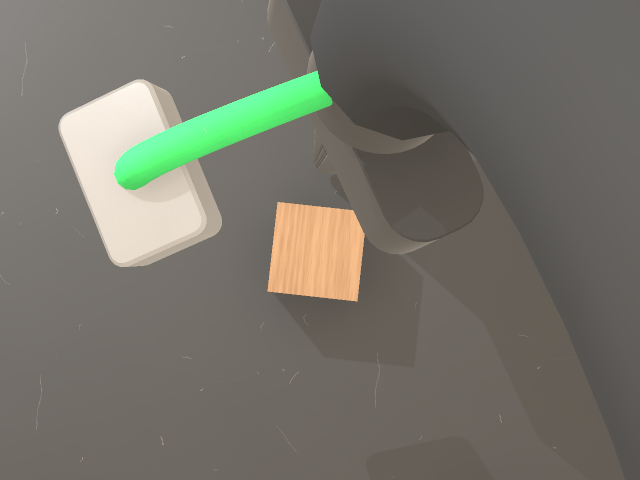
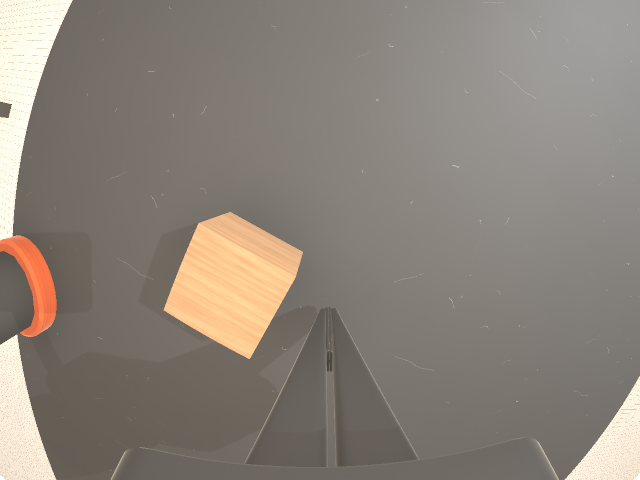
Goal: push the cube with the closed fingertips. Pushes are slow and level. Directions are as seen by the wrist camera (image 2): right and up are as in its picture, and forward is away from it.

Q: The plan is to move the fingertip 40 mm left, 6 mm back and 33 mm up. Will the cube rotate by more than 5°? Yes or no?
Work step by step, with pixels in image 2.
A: The push goes from (328, 316) to (257, 260).
In image 2, it goes mostly left.
The center of mass is at (237, 279). Projected to the push's height, it's at (242, 273).
The push's line passes above the center of mass.
Pushing left, above the center of mass, turns it counterclockwise.
Answer: Yes
